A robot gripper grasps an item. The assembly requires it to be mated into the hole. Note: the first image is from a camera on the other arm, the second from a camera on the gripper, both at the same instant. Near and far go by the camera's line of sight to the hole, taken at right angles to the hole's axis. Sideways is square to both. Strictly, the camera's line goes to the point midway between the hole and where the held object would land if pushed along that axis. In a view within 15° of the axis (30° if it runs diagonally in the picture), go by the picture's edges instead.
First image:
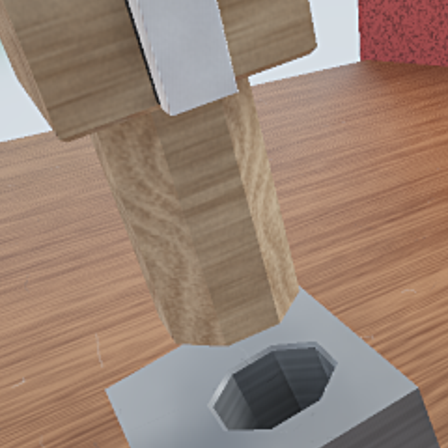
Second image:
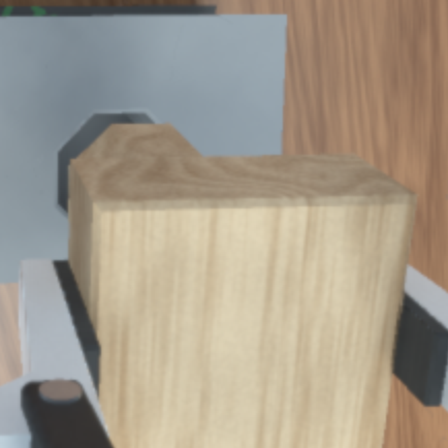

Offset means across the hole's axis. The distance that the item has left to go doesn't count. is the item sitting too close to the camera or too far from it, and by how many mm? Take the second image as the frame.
too close to the camera, 3.6 mm

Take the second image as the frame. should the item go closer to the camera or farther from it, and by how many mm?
farther from the camera, 3.6 mm

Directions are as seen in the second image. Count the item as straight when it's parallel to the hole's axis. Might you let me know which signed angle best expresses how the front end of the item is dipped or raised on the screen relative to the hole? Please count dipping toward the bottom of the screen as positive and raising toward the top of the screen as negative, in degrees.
-9°

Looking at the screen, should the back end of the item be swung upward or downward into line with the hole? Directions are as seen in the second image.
upward
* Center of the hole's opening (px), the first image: (271, 384)
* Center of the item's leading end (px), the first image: (229, 305)
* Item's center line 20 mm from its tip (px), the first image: (203, 222)
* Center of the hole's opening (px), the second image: (120, 176)
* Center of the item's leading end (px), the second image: (138, 191)
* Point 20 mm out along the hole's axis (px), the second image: (146, 190)
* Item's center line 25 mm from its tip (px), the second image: (166, 233)
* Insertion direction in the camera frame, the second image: [-0.19, -0.18, 0.96]
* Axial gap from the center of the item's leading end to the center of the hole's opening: 25.7 mm
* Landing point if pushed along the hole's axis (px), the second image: (105, 172)
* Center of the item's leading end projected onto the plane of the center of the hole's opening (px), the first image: (273, 392)

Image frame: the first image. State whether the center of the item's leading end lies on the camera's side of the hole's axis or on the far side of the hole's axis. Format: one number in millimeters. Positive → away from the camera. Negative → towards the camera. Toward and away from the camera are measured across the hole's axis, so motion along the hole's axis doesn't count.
-3.7

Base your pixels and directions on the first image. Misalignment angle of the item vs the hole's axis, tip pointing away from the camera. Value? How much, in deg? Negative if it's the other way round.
4

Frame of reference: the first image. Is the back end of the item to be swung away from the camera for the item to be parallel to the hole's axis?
Yes
